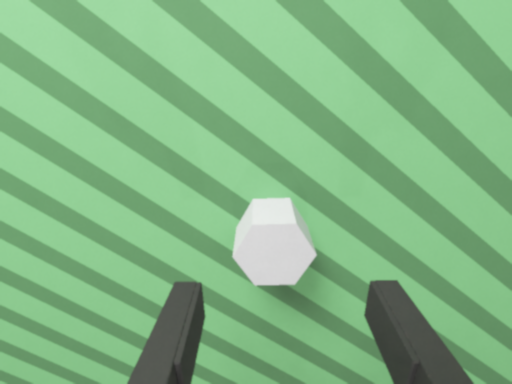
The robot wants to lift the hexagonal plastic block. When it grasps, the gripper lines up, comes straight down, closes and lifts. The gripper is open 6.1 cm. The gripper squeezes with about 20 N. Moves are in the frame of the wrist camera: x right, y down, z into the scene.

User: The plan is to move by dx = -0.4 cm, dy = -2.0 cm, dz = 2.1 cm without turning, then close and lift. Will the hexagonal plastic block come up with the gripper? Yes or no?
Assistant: Yes
